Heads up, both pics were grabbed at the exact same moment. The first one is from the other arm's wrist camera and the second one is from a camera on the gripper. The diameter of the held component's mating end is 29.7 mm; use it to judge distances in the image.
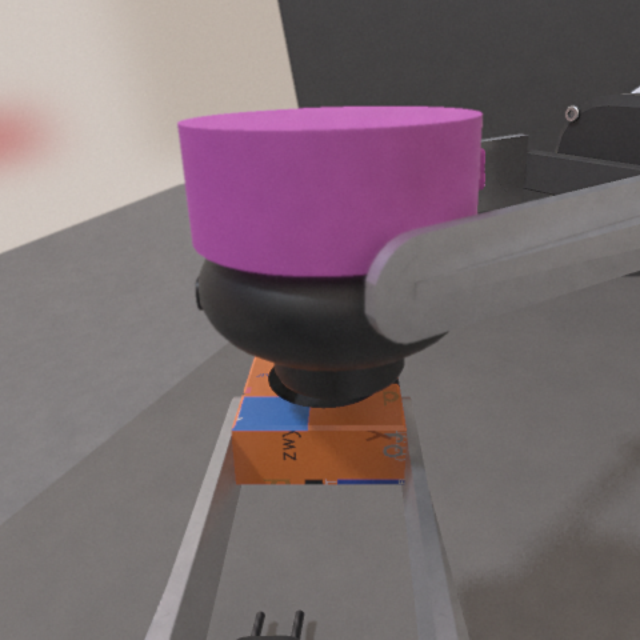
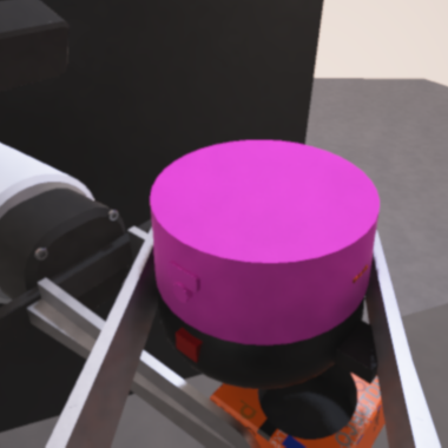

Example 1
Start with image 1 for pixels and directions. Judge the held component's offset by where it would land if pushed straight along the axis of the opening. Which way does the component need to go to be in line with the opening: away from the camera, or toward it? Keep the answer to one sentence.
It needs to go away from the camera.

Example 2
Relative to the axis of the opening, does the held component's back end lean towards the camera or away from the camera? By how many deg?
Away, 1.1°

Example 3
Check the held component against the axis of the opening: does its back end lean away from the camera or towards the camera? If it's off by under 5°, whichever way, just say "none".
none

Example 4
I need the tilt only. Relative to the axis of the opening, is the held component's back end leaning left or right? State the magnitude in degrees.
Left, 1.5°
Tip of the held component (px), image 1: (339, 366)
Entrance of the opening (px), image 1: (326, 375)
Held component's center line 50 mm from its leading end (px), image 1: (331, 144)
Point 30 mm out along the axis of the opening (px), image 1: (324, 267)
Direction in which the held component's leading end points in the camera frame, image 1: [0.03, 0.94, 0.34]
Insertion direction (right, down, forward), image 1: [0.00, 0.93, 0.36]
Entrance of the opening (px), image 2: (307, 390)
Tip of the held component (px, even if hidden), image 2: (260, 346)
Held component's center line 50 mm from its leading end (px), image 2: (265, 206)
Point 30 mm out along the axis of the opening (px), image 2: (311, 316)
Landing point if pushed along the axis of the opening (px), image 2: (260, 372)
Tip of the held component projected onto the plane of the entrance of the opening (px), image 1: (340, 408)

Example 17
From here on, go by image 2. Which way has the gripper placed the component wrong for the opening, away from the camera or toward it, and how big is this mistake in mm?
Away from the camera, 5.6 mm.

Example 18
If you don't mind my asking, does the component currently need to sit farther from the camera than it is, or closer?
closer
